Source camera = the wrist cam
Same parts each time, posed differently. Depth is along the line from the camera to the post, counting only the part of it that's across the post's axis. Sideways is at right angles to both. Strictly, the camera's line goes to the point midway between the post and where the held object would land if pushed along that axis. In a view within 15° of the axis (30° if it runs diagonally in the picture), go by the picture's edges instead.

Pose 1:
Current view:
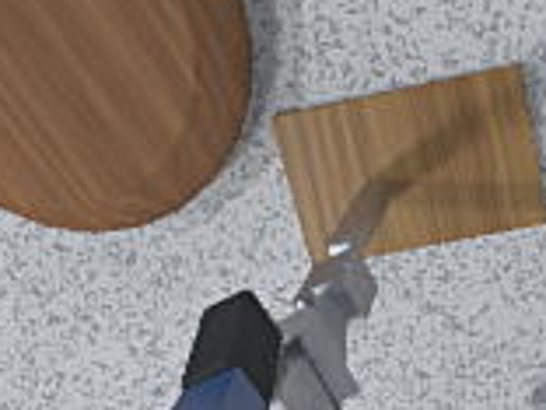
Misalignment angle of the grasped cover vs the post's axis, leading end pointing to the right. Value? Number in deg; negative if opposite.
-1
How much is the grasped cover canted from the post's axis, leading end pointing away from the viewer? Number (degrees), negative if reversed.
1
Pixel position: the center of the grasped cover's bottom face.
[346, 277]
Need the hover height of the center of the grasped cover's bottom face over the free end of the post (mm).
13

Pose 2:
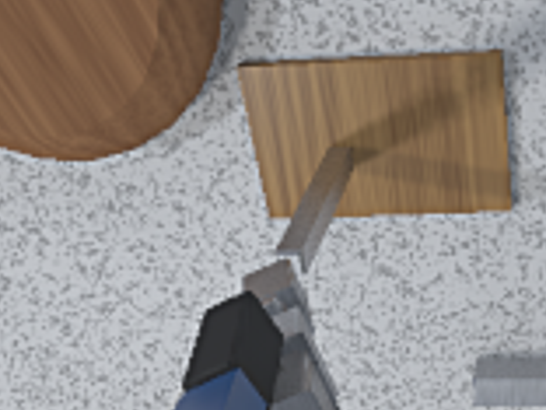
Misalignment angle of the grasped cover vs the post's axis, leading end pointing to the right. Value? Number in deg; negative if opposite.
-8
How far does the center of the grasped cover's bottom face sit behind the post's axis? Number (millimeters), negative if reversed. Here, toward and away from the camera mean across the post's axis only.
-1
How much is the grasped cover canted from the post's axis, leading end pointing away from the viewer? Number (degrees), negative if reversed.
20
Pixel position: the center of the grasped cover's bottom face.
[275, 289]
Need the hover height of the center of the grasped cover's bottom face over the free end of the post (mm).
14

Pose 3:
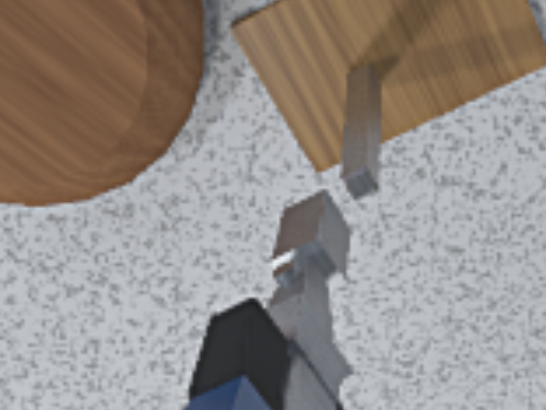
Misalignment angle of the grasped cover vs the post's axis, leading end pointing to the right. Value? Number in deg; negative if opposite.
1
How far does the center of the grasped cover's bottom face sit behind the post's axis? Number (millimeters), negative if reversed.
6
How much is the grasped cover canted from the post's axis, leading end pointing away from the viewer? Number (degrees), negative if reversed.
2
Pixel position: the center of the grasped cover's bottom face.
[317, 220]
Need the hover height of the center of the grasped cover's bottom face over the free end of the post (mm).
7

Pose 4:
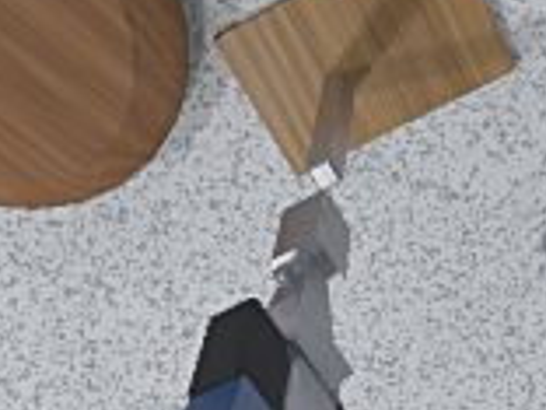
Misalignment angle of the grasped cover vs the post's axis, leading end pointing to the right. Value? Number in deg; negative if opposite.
0
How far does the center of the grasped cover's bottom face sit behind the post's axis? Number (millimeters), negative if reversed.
0
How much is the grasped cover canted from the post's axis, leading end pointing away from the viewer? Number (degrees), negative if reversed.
0
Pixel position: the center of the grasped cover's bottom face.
[317, 220]
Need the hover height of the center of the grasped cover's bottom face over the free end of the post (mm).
24

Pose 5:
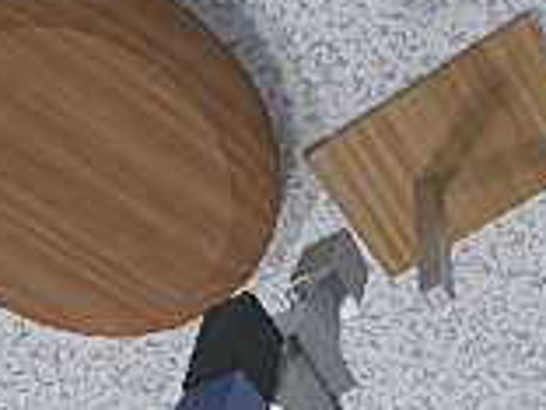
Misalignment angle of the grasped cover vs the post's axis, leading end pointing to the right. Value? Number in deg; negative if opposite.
5
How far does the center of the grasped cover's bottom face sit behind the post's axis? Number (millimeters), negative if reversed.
-12
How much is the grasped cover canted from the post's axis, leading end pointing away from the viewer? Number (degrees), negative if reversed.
7
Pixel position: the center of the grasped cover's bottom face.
[337, 259]
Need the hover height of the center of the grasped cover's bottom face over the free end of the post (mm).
6

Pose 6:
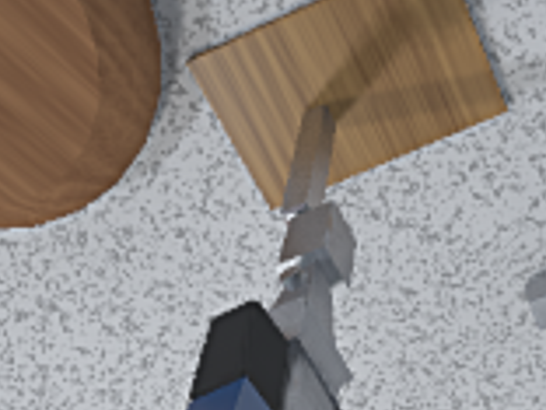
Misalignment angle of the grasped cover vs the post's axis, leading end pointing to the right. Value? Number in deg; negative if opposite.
2
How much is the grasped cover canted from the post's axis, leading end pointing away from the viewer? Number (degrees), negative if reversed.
2
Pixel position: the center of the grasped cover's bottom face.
[323, 231]
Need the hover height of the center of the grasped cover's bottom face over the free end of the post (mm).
2

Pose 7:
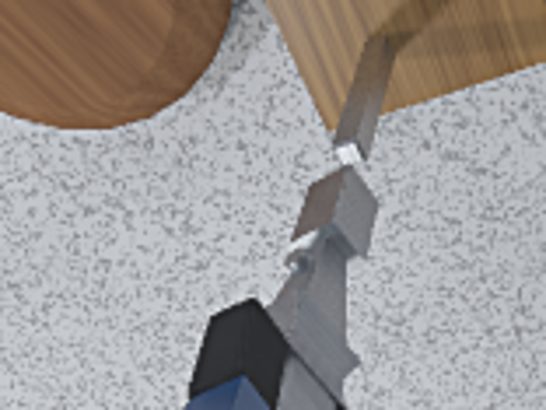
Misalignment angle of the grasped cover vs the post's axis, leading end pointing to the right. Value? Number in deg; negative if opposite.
0
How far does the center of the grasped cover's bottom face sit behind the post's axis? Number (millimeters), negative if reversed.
-5
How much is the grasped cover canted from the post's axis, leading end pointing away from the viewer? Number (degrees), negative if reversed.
0
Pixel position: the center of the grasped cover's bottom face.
[344, 194]
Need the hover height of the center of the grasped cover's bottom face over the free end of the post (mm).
26

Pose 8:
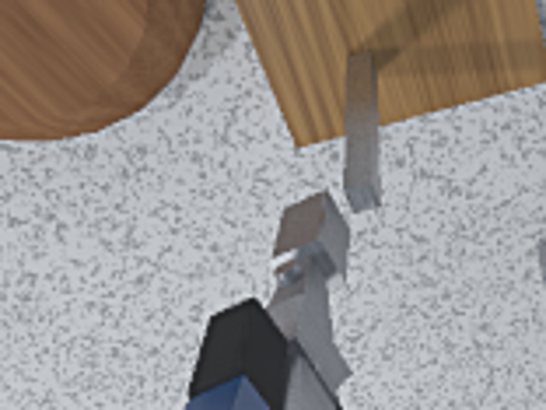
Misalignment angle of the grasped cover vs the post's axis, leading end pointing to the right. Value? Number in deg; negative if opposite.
3
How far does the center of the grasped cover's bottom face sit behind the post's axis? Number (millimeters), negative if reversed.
4
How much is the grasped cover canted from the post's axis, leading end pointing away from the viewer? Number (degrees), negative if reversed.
9
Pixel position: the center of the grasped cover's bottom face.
[317, 220]
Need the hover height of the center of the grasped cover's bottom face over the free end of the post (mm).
3
